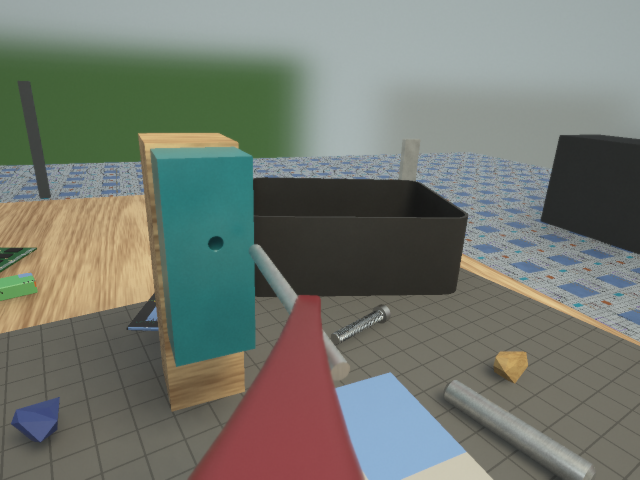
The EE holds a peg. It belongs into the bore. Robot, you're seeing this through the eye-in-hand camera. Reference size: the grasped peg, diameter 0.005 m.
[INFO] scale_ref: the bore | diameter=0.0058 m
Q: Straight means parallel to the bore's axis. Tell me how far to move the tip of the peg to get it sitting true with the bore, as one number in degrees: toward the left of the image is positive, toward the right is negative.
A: 2.2°
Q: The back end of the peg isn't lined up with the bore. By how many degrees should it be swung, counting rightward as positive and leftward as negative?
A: +2.2°
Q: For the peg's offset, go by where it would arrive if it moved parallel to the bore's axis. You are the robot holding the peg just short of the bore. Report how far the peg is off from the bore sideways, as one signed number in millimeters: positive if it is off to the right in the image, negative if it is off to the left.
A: +11.8 mm
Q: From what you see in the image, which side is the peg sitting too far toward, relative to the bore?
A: The right
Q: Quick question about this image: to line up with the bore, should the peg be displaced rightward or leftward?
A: It should be displaced leftward.
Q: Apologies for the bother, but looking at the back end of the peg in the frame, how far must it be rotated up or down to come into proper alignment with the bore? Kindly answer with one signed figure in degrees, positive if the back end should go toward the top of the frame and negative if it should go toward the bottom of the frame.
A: +2.0°
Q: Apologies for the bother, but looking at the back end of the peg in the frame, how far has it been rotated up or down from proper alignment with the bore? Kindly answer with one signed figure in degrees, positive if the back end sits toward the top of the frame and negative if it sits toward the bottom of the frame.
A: -2.0°
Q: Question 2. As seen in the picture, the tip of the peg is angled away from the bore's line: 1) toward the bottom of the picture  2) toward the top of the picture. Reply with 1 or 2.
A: 2
